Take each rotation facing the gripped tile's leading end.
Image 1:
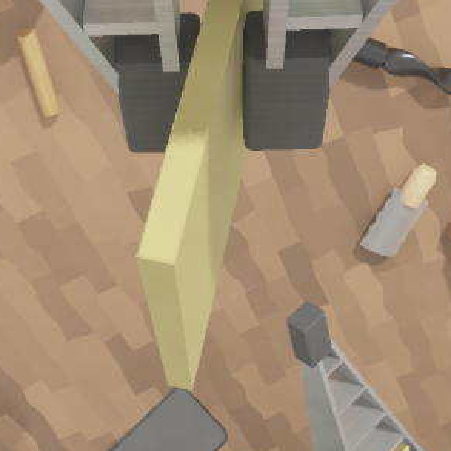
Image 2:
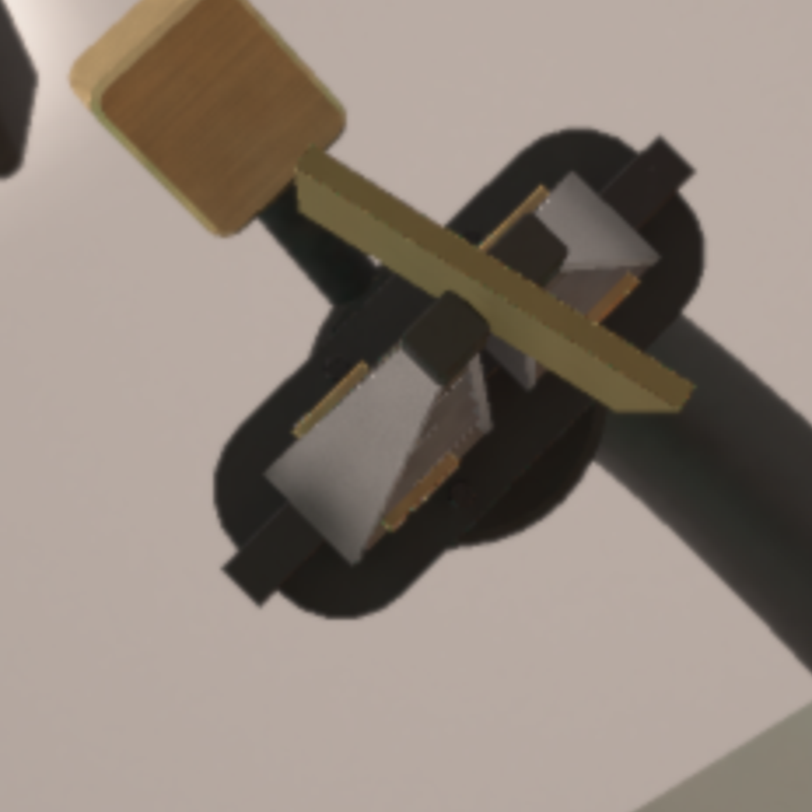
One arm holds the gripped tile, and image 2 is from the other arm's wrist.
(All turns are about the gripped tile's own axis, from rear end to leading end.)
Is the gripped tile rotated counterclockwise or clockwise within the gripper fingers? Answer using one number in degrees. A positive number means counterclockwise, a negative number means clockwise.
+13
